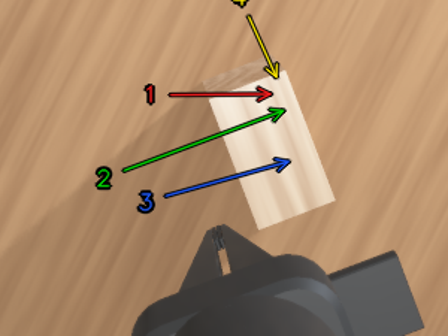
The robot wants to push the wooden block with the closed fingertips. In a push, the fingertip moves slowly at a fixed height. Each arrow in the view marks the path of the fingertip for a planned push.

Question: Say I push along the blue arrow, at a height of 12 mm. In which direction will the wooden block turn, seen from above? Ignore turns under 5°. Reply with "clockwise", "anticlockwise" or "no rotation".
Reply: anticlockwise
